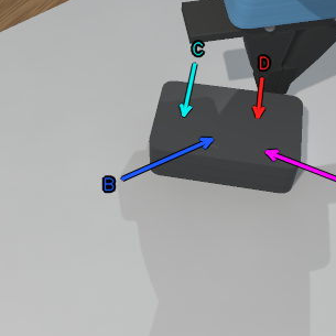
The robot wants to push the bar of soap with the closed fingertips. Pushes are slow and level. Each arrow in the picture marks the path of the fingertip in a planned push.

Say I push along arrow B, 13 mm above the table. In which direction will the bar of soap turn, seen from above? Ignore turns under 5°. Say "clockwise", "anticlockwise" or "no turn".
clockwise
